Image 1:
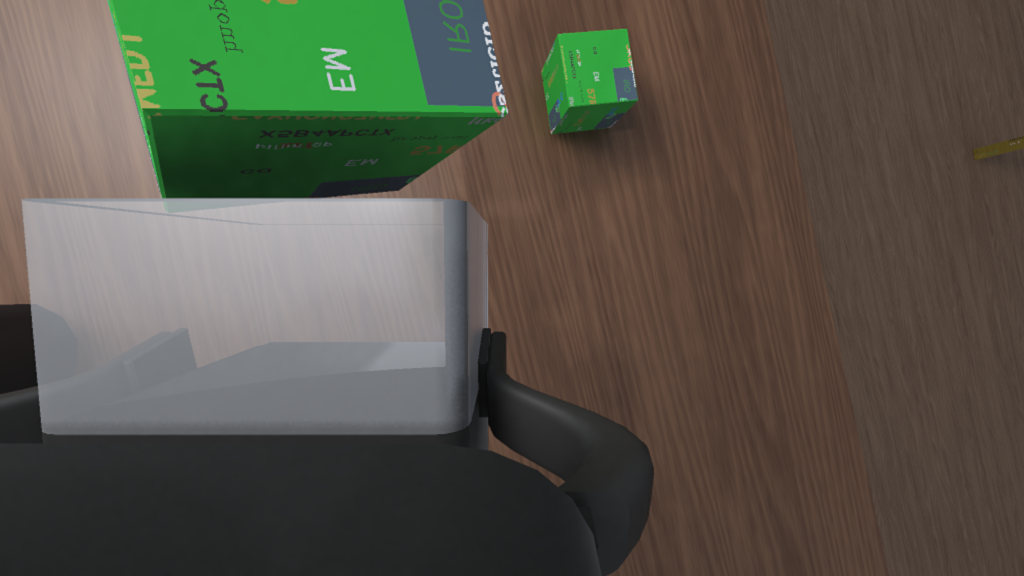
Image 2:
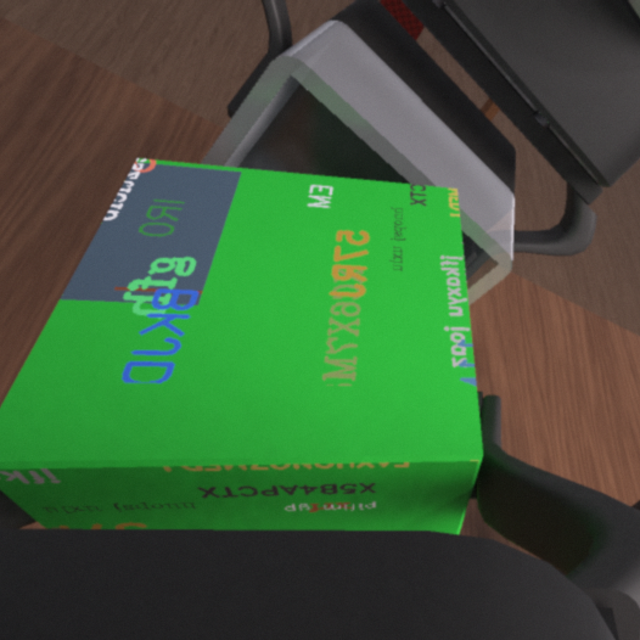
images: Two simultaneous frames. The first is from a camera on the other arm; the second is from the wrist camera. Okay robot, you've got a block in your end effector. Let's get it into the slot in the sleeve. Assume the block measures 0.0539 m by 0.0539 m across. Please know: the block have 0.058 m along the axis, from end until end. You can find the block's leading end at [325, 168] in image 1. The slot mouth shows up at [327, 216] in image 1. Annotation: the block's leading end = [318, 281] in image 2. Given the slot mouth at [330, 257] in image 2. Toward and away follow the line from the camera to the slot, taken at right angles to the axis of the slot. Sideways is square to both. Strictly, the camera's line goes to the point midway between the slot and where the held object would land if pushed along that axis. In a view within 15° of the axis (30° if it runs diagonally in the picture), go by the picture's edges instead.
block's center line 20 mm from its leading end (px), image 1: [299, 68]
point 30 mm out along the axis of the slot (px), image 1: [322, 61]
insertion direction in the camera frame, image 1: [0.00, 1.00, 0.08]
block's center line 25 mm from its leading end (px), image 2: [305, 374]
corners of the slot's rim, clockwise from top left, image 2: [290, 74], [499, 264], [356, 379], [160, 251]
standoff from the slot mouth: 9.5 mm
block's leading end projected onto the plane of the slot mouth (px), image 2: [330, 258]
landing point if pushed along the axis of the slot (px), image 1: [326, 216]
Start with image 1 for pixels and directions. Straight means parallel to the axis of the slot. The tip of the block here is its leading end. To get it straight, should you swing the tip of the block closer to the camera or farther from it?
farther
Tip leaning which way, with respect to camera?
Toward the camera.
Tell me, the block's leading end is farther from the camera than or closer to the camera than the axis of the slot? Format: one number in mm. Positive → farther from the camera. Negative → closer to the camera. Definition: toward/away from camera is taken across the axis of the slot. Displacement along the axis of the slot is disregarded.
0.2
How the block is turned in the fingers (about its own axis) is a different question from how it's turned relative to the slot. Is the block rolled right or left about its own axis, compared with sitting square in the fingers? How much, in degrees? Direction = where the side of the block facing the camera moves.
11 degrees left
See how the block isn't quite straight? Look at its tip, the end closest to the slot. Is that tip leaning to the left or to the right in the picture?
Right
